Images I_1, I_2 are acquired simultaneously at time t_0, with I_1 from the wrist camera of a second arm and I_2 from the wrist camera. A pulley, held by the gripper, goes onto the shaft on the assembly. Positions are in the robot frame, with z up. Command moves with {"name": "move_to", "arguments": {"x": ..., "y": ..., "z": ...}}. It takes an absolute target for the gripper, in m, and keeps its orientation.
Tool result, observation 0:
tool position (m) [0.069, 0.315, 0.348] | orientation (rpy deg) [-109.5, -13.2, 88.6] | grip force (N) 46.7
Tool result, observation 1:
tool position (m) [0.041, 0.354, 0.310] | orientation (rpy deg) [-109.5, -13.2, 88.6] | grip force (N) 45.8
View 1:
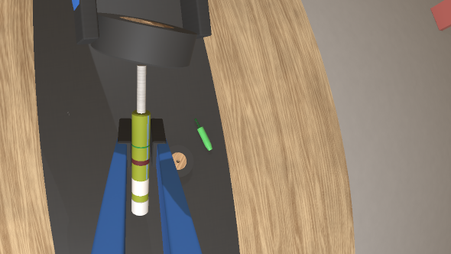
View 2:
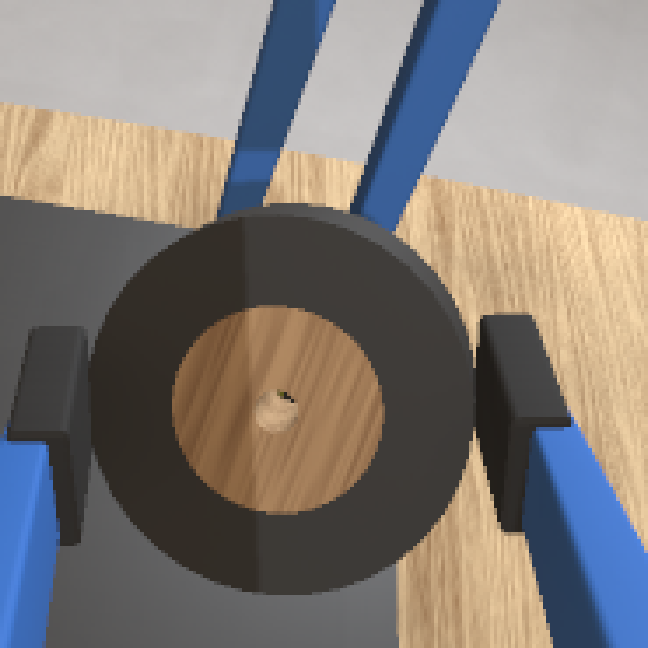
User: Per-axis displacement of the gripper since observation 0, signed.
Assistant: [-0.028, 0.039, -0.038]

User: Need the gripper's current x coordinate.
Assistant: 0.041
